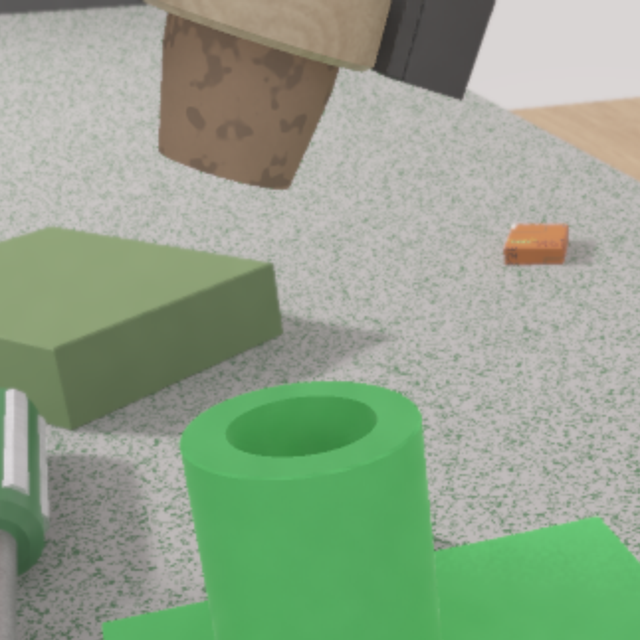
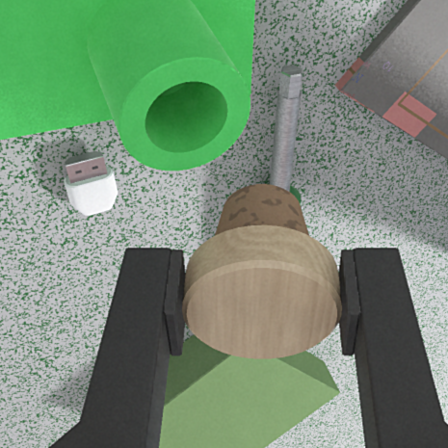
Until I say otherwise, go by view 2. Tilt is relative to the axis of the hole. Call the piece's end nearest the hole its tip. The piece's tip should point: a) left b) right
a
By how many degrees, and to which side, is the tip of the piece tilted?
20° to the right
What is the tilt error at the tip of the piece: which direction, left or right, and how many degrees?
Right, 20°
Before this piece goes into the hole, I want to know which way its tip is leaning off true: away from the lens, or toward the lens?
Away from the lens
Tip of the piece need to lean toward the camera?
Yes
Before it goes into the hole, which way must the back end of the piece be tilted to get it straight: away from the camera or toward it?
The back end must be tilted 8° away from the camera.
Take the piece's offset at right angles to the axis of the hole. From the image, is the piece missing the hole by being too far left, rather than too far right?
No
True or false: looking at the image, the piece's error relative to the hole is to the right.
True
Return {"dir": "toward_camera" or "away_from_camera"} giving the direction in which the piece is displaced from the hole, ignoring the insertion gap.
{"dir": "away_from_camera"}
